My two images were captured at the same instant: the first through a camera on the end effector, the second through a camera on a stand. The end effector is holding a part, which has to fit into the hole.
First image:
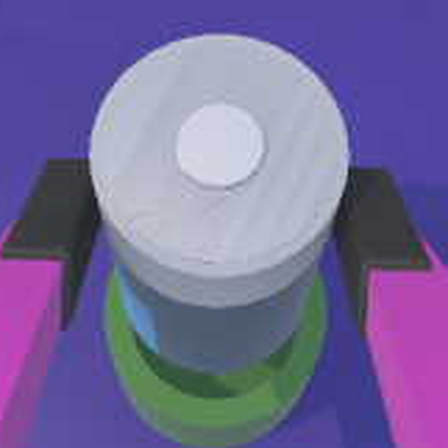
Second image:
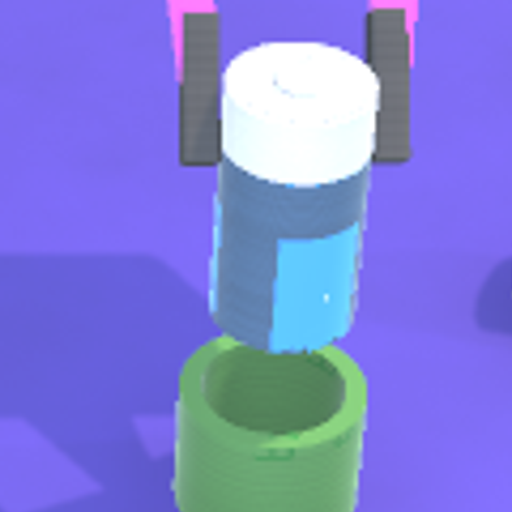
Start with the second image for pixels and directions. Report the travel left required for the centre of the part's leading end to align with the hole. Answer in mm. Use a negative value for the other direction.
+0.4

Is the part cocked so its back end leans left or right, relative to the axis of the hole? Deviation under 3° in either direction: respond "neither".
neither

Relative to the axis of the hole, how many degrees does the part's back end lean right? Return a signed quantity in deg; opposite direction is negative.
+0.1

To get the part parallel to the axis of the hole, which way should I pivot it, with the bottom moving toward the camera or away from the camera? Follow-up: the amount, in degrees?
0.0°

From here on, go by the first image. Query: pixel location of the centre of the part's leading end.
[215, 277]

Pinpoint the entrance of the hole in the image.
[216, 308]

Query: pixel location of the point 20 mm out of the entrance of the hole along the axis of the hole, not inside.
[217, 280]

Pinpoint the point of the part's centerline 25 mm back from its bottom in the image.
[216, 234]

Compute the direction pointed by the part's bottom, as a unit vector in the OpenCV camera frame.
[-0.04, 0.49, 0.87]

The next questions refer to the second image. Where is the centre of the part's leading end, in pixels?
[281, 309]

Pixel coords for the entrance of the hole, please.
[273, 386]

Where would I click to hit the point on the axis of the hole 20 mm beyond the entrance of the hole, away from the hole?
[279, 318]

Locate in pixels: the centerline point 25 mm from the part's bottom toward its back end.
[289, 219]

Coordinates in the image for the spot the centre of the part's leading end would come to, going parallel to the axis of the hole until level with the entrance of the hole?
[275, 386]

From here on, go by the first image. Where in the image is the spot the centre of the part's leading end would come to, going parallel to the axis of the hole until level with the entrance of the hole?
[213, 308]
